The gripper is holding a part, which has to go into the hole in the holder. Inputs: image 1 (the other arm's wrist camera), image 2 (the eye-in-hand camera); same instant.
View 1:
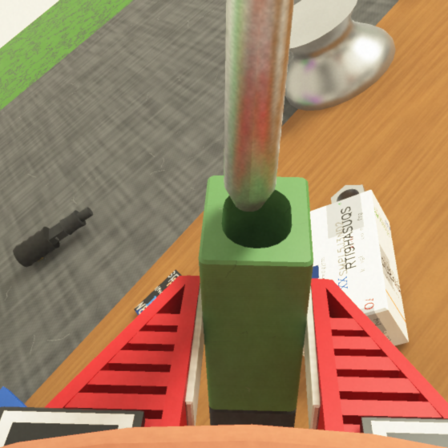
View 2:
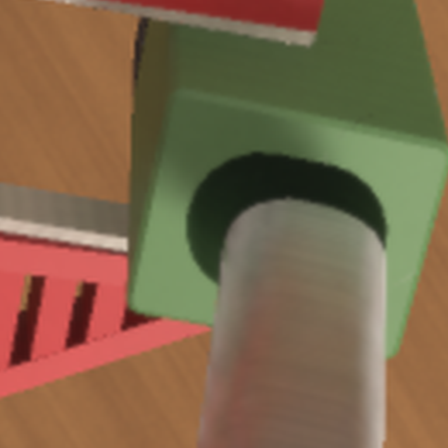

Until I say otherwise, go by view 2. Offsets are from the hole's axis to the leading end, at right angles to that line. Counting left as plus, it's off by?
-1 mm

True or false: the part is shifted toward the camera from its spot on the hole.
True

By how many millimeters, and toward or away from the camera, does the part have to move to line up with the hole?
1 mm away from the camera.

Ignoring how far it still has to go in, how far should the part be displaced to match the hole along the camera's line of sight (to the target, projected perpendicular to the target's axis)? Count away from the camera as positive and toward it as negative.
+1 mm

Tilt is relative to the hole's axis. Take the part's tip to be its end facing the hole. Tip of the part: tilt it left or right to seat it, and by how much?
Left by 4°

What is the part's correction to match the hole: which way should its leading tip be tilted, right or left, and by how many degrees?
Left, 4 degrees
